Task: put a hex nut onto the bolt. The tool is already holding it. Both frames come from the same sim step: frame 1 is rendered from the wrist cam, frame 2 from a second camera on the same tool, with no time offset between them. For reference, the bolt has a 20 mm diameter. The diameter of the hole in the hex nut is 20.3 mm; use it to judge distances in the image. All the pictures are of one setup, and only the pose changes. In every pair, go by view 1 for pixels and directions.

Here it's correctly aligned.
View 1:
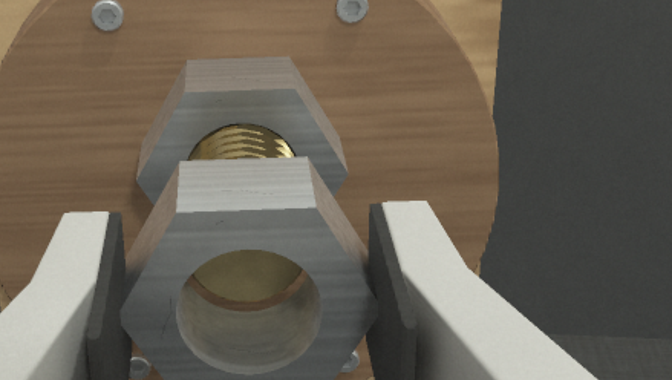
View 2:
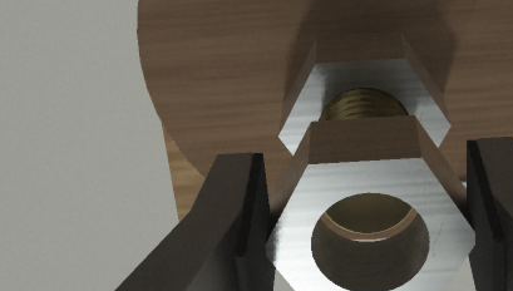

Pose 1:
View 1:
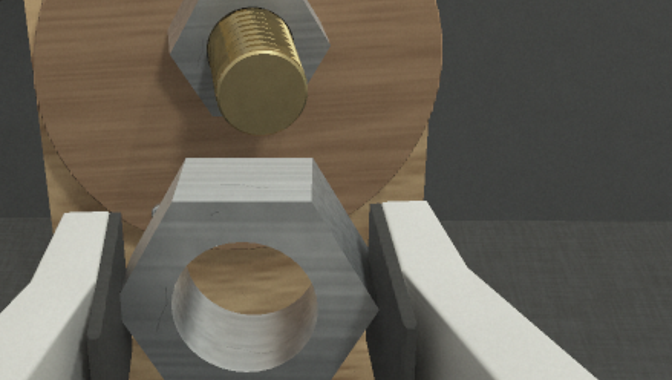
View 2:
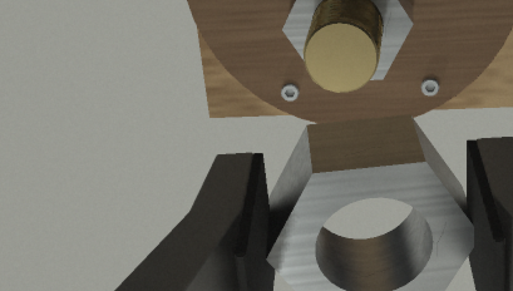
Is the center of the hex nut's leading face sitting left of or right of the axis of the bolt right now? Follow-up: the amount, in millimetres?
left, 8.1 mm

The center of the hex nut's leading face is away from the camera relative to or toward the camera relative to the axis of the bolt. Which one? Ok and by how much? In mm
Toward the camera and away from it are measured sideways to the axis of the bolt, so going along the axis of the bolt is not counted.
toward, 4.8 mm
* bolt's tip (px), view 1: (262, 94)

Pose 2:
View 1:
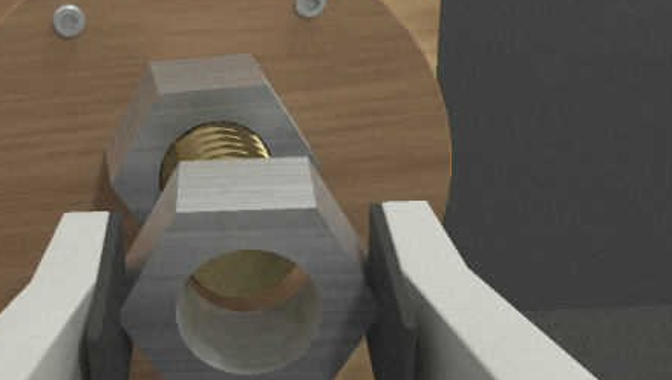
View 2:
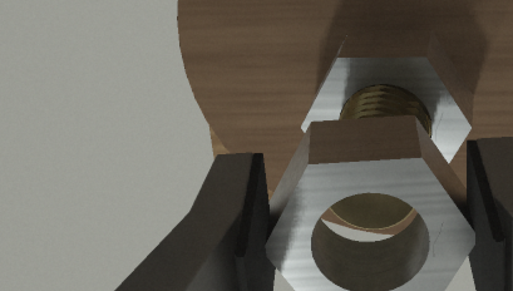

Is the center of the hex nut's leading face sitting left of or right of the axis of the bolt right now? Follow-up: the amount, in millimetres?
0.0 mm

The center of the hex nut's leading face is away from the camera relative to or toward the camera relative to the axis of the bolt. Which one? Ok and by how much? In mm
0.0 mm
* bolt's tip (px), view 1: (242, 246)

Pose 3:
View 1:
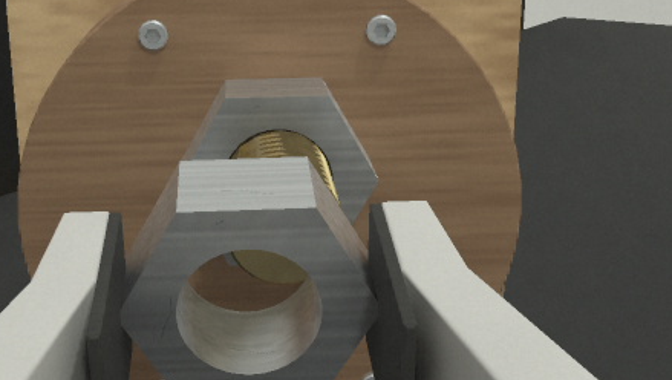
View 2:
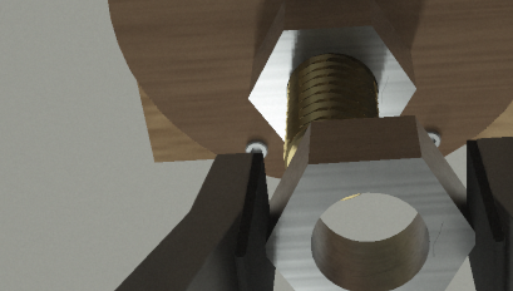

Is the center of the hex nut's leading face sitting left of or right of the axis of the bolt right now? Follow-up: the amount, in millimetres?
left, 6.3 mm
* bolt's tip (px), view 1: (284, 230)

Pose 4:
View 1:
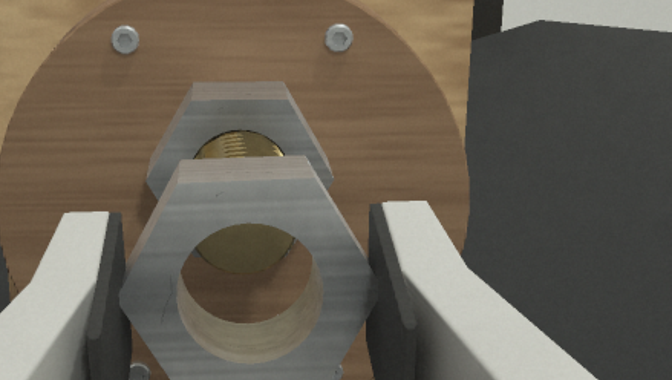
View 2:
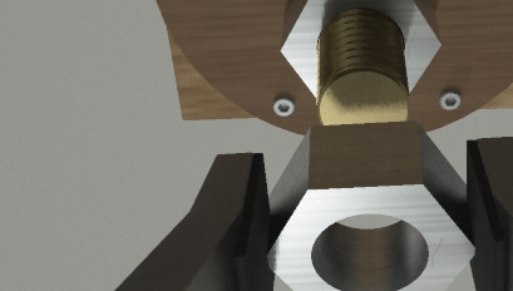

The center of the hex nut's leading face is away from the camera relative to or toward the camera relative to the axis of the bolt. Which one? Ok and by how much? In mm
toward, 2.5 mm
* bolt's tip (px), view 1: (243, 224)

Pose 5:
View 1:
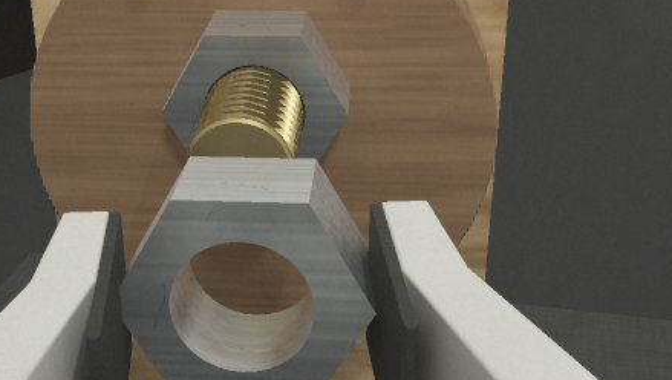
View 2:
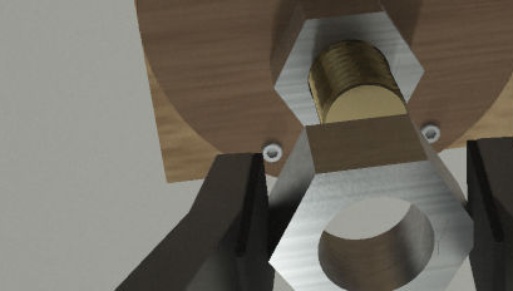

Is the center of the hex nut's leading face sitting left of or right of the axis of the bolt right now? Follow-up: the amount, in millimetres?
right, 5.8 mm

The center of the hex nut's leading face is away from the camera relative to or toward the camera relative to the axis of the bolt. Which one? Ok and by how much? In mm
toward, 1.3 mm
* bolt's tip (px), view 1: (238, 170)
